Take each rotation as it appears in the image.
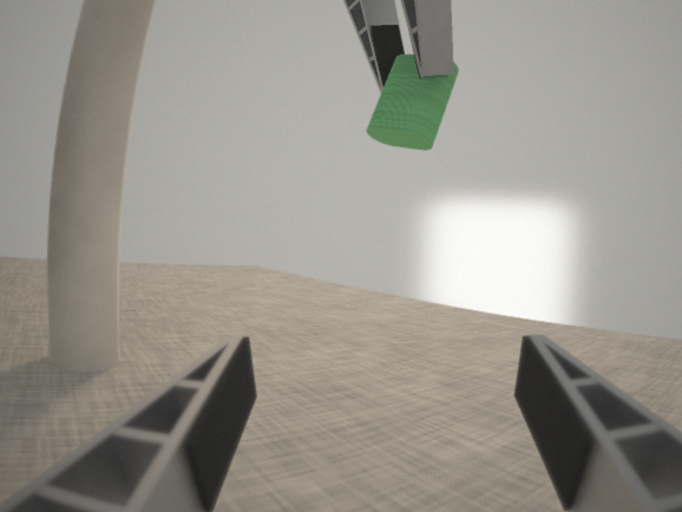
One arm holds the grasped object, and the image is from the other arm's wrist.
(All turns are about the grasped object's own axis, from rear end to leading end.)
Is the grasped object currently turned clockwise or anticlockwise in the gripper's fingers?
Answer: clockwise

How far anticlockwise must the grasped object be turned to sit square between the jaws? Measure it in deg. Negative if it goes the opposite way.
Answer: 31
